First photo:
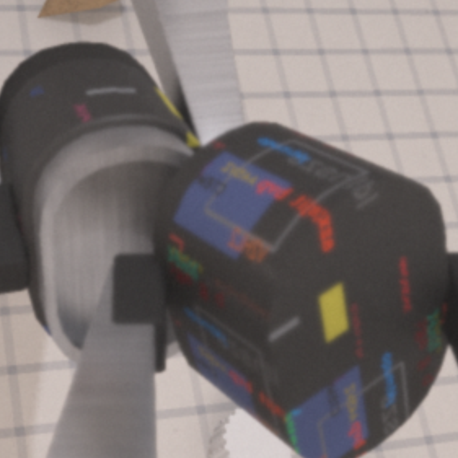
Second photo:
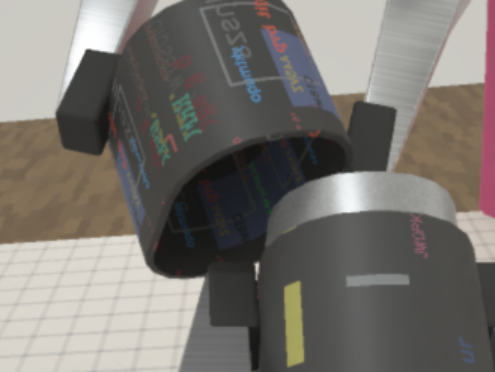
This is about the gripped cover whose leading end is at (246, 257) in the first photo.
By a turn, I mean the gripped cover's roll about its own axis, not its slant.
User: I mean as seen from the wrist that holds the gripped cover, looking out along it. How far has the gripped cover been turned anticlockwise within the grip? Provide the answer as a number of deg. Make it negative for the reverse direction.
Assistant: 16
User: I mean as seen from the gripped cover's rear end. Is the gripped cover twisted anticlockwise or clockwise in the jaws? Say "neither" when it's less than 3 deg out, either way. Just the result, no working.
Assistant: anticlockwise
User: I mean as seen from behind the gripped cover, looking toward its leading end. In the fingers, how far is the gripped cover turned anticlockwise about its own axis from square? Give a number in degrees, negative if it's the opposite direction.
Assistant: 16
